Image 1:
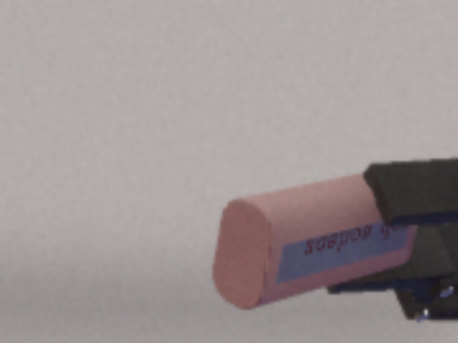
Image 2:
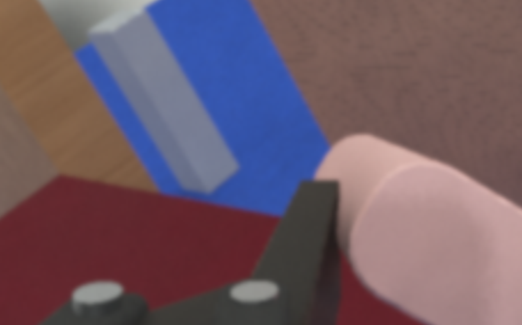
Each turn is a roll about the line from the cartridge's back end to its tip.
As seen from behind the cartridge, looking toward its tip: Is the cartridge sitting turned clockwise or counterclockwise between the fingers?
clockwise
